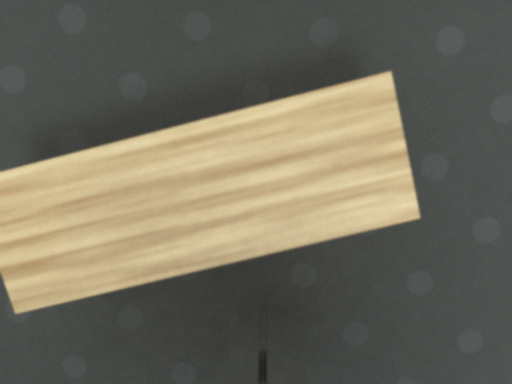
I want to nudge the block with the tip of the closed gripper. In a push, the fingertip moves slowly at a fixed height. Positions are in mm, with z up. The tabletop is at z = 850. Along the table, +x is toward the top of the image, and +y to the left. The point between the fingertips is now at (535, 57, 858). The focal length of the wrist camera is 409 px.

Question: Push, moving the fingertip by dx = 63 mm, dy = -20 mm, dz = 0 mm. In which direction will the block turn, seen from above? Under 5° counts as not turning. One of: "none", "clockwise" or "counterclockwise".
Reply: counterclockwise

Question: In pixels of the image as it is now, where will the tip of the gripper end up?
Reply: (331, 118)

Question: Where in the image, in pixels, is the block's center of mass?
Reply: (202, 190)

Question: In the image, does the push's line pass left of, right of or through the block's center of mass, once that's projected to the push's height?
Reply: Right of it
